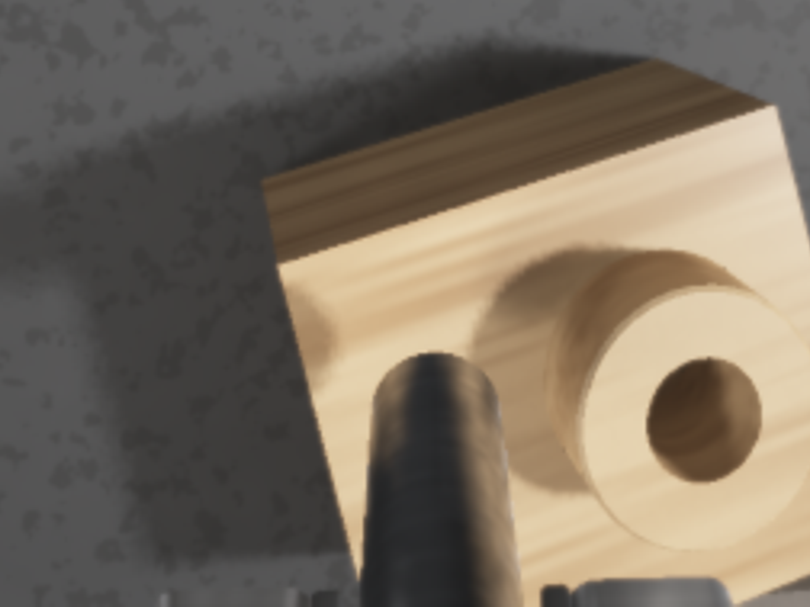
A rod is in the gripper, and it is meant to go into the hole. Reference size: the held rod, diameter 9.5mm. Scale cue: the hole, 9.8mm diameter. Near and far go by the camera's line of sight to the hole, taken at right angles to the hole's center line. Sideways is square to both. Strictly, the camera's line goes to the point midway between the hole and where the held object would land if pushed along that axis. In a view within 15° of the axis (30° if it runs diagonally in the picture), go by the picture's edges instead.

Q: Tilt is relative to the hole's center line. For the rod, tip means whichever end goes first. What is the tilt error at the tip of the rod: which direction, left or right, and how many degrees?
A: Right, 13°
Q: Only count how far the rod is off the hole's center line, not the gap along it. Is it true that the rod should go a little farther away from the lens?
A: Yes
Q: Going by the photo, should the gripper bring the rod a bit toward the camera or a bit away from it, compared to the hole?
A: A bit away from the camera, 16 mm.
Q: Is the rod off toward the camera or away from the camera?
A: toward the camera
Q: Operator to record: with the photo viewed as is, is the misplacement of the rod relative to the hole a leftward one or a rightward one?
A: Leftward
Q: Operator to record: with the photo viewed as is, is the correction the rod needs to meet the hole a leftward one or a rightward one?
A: Rightward
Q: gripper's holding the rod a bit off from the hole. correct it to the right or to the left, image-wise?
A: to the right
